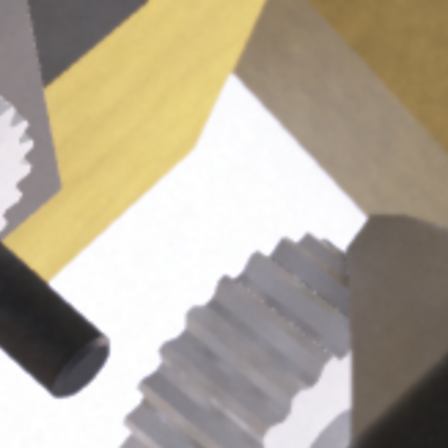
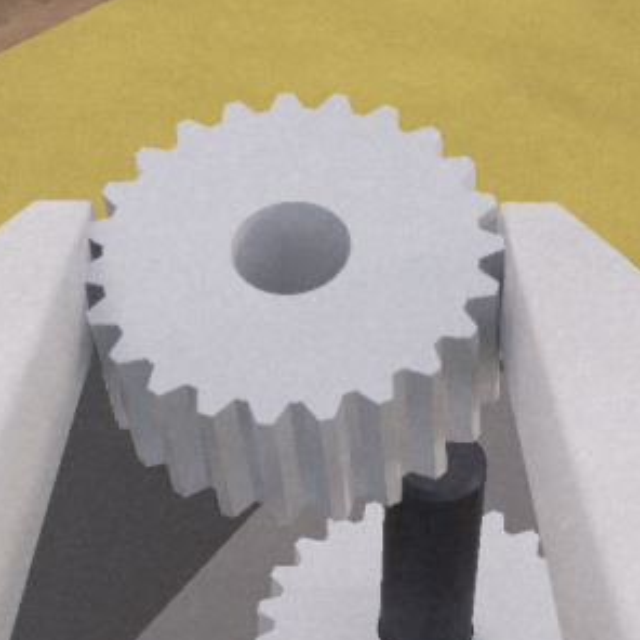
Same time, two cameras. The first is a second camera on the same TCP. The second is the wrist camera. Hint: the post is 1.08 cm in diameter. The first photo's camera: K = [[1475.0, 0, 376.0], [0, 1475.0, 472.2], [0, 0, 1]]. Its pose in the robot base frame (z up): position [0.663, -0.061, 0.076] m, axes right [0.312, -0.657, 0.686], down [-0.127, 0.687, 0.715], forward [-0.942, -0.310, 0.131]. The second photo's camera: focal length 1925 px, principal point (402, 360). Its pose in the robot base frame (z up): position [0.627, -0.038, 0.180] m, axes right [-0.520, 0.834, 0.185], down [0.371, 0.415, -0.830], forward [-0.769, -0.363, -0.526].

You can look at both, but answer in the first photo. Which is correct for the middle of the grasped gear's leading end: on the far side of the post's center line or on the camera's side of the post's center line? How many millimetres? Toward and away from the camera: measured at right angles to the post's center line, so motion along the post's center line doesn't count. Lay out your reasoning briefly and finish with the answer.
The first photo: leading end at (232, 364), post at (86, 371)
The second photo: leading end at (305, 355), post at (436, 457)
Let g be the gap along the axis, d the offset away from the first photo's camera, and s the offset downward in the first photo
s ≈ -13.1 mm
In the first photo it looks 12.7 mm out along the axis: 0.95 g + 0.32 d + 0.01 s = 12.7
In the second photo it looks 9.3 mm out along the axis: 0.66 g + 0.73 d - 0.19 s = 9.3
Solving: g = 14.9 mm, d = -4.1 mm
Answer: 4.1 mm to the camera's side
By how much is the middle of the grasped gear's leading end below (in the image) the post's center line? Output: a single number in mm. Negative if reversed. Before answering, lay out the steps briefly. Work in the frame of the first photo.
Leading end at (232, 364), post at (86, 371)
Gap along the axis ≈ 14.9 mm
Pushed straight on, it lands at (146, 289)
Its miss has a component of 101.9 px up in the image
Scale that way ≈ 7.77 px/mm
Offset = 101.9 / 7.77 = 13.1 mm
Answer: -13.1
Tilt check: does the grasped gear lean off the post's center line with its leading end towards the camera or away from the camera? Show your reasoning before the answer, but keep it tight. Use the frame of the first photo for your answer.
Leading end at (232, 364)
10 mm back along its center line: (290, 410)
If it were straight, that would be at (291, 415)
The difference has a component of 2.5 px towards the camera
At about 1.71 px/mm, that's 2.5 / 1.71 = 1.5 mm
Its rear end leans asin(1.5 / 10) = 9° that way, so its leading end points away from the camera
Answer: Away
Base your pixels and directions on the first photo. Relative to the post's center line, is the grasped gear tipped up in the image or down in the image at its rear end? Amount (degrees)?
2 deg up
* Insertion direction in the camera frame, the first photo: [-0.75, -0.65, 0.14]
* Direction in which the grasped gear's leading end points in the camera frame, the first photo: [-0.75, -0.60, 0.28]
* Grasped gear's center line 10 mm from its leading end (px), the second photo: (297, 292)
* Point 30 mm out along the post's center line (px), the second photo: (450, 248)
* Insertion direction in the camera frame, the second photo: [-0.03, 0.69, 0.72]
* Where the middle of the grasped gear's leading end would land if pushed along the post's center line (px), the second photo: (306, 453)
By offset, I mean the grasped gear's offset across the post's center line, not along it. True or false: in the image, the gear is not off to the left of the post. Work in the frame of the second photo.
False
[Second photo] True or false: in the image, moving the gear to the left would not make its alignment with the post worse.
False
